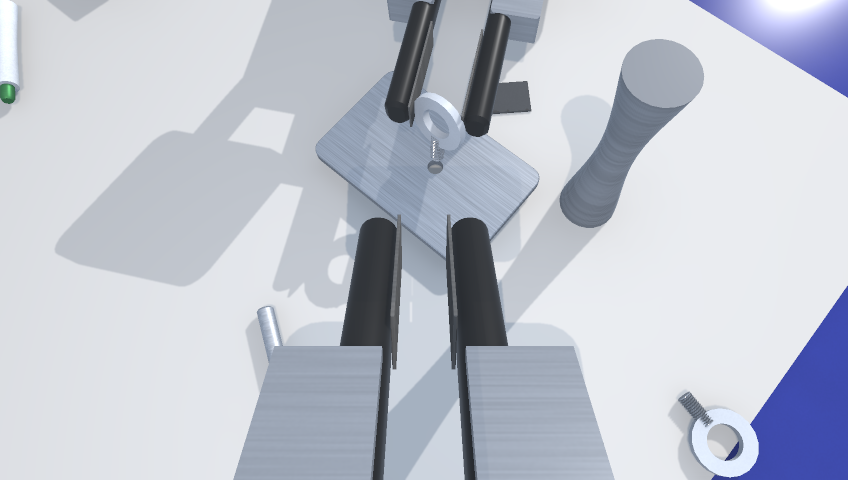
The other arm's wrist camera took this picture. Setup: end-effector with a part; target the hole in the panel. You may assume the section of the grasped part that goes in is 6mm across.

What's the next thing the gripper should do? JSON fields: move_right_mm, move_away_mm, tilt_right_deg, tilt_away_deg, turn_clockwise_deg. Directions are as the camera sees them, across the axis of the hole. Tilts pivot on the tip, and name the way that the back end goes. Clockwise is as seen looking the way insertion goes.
{"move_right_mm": -1.0, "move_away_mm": 0.7, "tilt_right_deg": -3, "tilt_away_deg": -12, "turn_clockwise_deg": 0}
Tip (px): (437, 156)
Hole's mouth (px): (435, 166)
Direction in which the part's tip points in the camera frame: [-0.01, 0.52, 0.86]
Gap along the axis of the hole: 12 mm
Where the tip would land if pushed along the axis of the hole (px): (437, 168)
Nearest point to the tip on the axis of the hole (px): (434, 155)
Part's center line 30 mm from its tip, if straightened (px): (435, 120)
